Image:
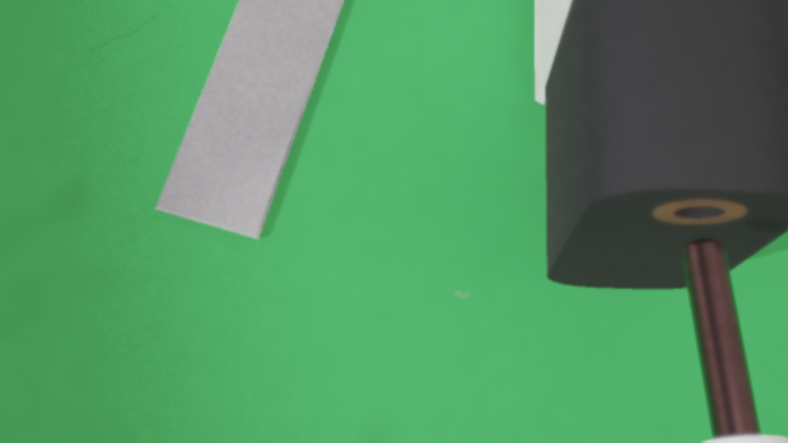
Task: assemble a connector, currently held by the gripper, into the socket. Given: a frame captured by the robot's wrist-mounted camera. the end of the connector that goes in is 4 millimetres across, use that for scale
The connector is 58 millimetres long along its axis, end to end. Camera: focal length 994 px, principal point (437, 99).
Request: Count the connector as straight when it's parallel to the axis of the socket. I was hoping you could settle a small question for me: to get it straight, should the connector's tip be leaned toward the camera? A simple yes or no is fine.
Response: Yes
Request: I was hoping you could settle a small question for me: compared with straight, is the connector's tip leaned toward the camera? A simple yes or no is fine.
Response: No
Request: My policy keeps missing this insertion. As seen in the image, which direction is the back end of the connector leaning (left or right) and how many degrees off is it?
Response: Right, 6 degrees
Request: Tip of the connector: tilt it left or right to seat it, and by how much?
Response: Right by 6°
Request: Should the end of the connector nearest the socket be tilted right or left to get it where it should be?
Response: right
